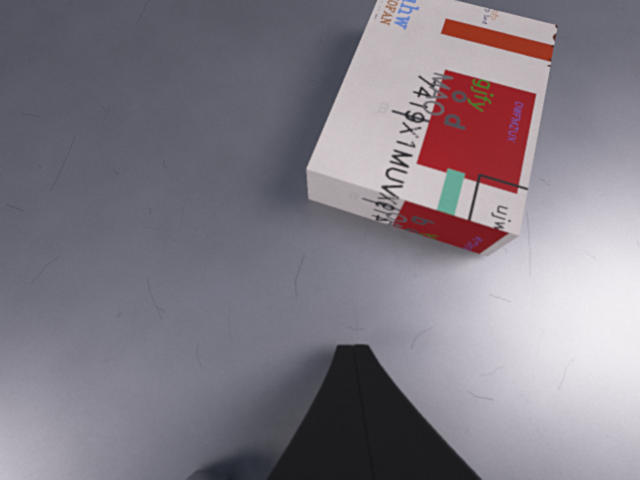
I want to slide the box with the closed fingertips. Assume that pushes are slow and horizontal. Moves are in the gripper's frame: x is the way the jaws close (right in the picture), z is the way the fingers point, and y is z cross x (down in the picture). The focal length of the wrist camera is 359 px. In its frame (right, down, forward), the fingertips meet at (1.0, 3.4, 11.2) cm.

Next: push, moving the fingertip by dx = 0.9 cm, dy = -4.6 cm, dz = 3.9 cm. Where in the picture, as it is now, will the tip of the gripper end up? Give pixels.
(371, 178)

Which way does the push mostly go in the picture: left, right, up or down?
up

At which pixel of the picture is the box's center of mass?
(433, 112)

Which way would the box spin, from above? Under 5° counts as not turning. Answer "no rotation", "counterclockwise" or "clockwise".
clockwise
